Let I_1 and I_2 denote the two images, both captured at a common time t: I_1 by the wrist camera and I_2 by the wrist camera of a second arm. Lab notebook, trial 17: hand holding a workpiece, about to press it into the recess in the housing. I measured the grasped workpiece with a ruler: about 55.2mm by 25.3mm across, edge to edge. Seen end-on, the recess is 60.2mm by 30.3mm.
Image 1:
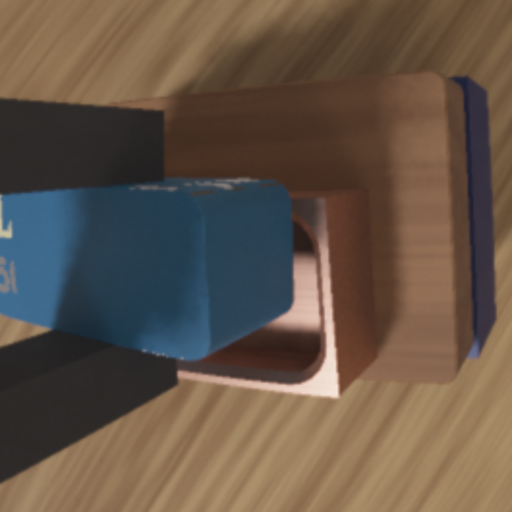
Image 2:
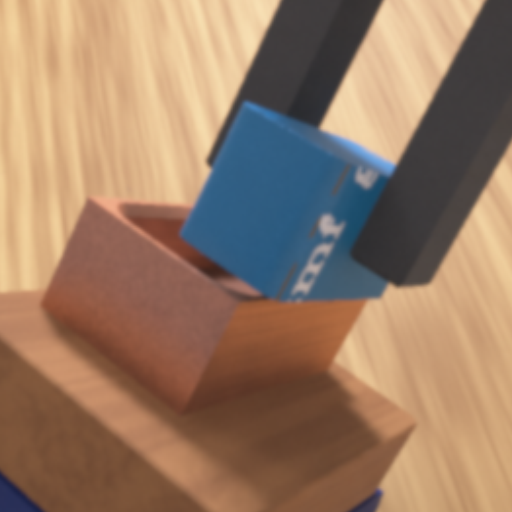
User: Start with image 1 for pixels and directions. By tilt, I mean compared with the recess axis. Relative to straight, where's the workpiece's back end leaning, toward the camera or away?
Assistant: It's leaning away from the camera.
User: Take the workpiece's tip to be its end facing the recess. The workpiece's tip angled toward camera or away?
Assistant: toward
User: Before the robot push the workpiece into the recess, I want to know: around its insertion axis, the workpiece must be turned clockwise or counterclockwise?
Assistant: Counterclockwise
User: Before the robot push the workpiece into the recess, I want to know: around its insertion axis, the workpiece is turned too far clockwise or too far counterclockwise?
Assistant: Too far clockwise
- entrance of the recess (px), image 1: (179, 292)
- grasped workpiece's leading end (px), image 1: (172, 241)
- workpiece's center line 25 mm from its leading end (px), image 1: (82, 261)
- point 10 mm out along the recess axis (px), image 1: (148, 302)
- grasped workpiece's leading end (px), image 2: (289, 268)
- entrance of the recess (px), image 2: (249, 247)
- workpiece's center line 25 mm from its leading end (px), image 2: (347, 160)
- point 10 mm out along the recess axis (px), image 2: (270, 205)
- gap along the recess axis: 0.9 mm
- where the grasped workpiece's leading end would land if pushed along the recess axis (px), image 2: (287, 272)
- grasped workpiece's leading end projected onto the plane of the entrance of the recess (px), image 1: (174, 241)
